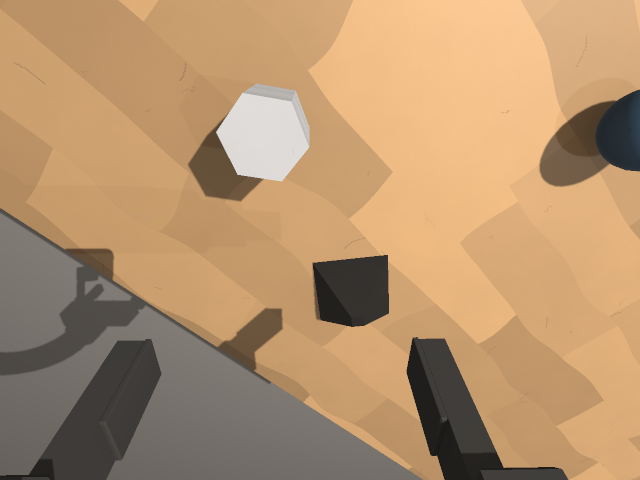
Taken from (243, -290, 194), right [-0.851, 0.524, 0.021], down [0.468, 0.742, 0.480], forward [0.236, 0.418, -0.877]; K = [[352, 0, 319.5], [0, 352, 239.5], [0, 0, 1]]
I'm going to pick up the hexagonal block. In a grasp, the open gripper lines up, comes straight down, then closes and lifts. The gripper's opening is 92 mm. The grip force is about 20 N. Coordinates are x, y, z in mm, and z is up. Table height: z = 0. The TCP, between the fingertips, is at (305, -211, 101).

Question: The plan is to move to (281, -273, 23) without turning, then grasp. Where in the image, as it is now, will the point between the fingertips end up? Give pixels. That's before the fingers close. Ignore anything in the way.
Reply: (262, 130)

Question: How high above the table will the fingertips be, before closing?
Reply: 23 mm

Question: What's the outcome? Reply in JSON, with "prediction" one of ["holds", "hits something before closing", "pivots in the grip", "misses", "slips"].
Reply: {"prediction": "holds"}
